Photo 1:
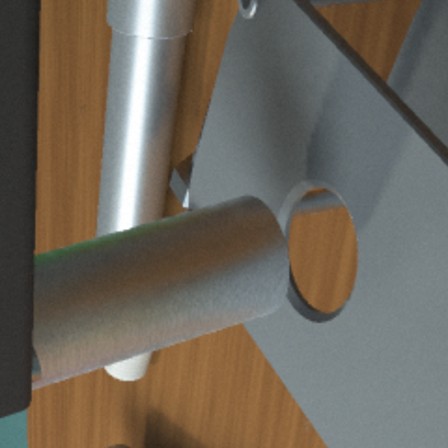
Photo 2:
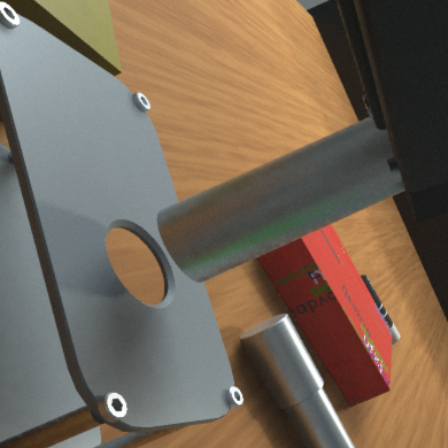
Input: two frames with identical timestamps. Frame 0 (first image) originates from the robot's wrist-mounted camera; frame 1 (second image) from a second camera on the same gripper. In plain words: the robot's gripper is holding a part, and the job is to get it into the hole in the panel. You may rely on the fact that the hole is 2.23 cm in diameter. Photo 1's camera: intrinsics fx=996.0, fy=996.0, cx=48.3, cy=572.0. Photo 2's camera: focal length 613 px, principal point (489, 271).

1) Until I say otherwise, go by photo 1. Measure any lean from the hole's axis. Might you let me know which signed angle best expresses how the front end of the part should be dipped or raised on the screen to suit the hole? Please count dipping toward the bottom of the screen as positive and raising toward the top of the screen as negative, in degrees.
+5°
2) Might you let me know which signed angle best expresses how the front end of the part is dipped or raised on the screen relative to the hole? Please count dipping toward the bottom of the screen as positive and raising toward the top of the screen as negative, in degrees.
-5°
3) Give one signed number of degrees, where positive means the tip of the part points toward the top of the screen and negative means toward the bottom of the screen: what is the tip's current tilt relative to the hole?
5
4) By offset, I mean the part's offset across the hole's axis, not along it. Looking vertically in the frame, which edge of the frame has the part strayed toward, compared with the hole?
The top edge
